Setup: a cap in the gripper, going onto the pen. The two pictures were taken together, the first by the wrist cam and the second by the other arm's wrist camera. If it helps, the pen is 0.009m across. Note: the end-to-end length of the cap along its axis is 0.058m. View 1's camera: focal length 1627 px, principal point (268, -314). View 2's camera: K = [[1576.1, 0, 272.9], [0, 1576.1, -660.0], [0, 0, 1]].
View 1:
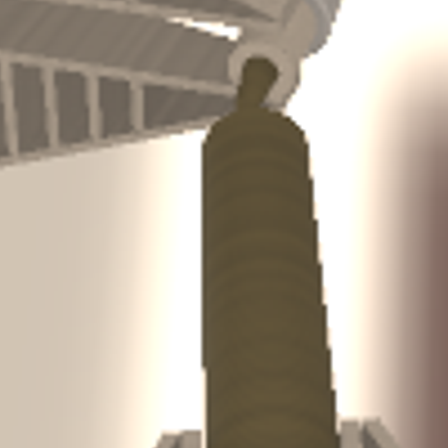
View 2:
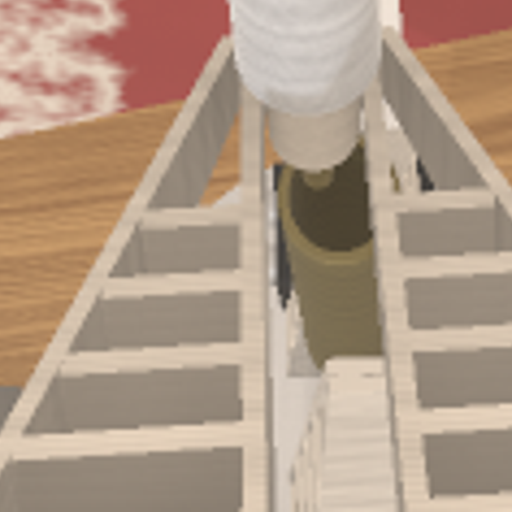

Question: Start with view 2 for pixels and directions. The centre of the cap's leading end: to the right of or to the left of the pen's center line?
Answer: Right
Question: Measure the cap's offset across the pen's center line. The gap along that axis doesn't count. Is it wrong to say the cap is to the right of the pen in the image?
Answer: No
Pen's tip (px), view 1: (245, 107)
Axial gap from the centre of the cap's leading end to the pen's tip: 9.2 mm
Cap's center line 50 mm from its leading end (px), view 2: (351, 315)
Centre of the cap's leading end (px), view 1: (254, 150)
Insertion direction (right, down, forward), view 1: [0.24, -0.39, 0.89]
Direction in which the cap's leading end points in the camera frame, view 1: [-0.04, -0.38, 0.92]
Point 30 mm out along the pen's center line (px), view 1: (167, 294)
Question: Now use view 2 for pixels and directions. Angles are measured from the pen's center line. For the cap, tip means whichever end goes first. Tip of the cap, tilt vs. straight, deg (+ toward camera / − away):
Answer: 17°
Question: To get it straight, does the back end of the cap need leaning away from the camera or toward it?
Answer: Toward the camera
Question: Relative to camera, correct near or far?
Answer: Near
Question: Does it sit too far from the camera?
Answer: Yes.
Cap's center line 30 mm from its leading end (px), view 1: (266, 360)
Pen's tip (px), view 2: (317, 174)
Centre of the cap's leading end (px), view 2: (339, 195)
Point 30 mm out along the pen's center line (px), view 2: (331, 351)
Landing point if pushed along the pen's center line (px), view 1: (275, 98)
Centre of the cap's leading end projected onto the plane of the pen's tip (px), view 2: (335, 136)
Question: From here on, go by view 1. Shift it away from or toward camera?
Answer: Away
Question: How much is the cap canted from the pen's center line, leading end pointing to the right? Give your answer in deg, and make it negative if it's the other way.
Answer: -16
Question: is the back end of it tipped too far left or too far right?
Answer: right
